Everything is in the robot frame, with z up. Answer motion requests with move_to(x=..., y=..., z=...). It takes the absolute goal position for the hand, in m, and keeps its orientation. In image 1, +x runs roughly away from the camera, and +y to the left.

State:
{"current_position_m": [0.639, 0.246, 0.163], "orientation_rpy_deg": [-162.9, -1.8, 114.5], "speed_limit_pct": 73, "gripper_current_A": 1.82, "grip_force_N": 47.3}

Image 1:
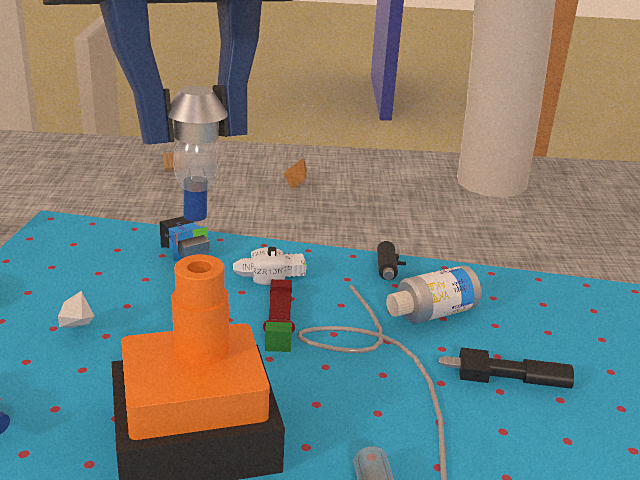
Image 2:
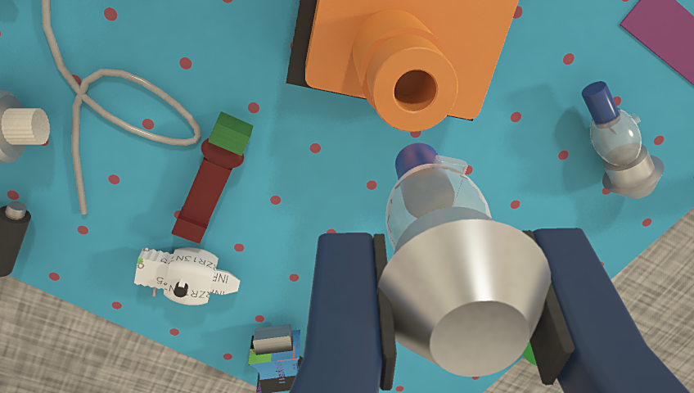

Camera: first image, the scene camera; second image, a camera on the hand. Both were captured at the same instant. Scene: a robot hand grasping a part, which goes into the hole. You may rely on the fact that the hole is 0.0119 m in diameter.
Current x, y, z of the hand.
[0.639, 0.246, 0.163]
